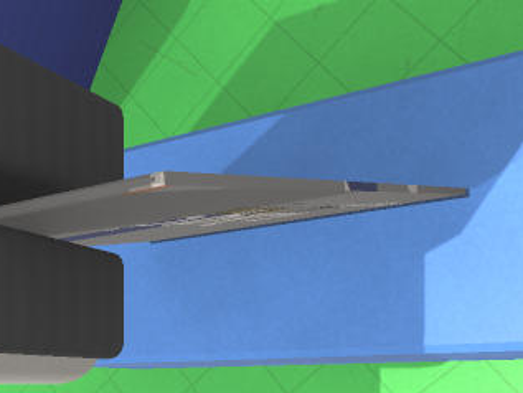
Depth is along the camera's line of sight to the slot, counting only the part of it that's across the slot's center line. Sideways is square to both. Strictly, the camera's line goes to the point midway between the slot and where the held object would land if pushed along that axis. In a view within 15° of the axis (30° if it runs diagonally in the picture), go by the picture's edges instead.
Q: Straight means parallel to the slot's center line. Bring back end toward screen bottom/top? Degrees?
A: Toward screen top, 9.1°
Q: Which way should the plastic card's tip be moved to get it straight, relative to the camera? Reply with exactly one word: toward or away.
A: toward
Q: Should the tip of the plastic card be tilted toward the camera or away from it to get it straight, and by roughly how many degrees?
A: Toward the camera, 5.2°
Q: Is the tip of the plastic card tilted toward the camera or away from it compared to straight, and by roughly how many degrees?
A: Away from the camera, 5.2°
